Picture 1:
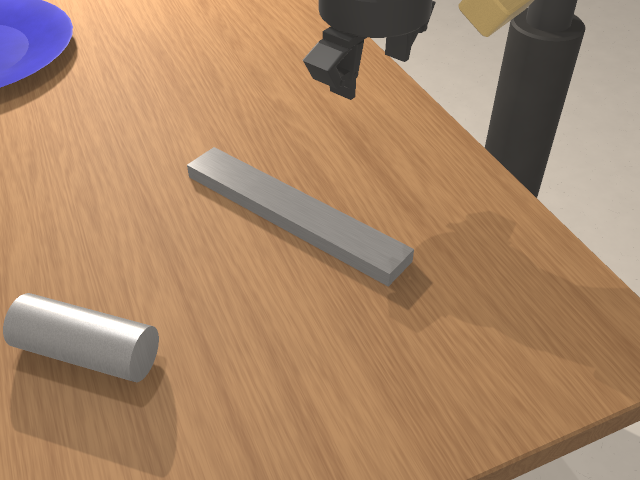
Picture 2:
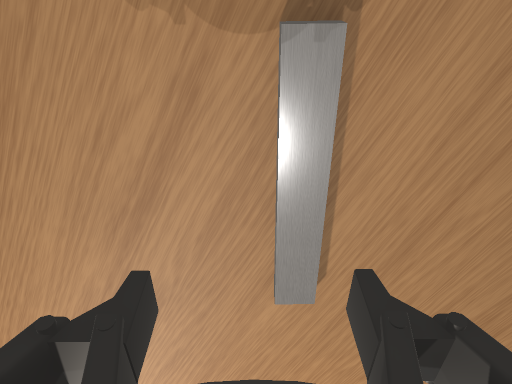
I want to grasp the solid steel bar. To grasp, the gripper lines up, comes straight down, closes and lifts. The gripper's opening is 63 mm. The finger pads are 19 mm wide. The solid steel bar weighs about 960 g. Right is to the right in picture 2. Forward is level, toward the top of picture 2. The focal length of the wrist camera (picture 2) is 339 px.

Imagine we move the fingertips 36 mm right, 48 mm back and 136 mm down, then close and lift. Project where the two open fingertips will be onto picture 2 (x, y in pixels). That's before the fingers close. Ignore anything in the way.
(258, 192) and (343, 192)

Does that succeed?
Yes.
